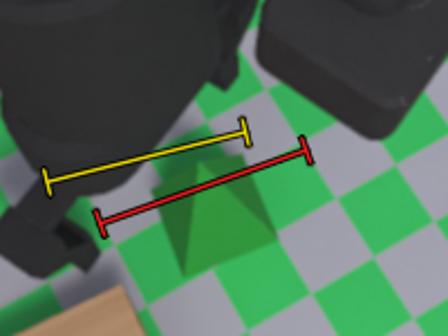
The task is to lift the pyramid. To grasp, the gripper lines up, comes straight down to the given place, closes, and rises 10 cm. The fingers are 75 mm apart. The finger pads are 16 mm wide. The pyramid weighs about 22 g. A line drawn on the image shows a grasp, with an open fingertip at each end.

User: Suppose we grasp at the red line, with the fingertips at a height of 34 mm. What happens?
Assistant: It's held firmly, and lifts cleanly.
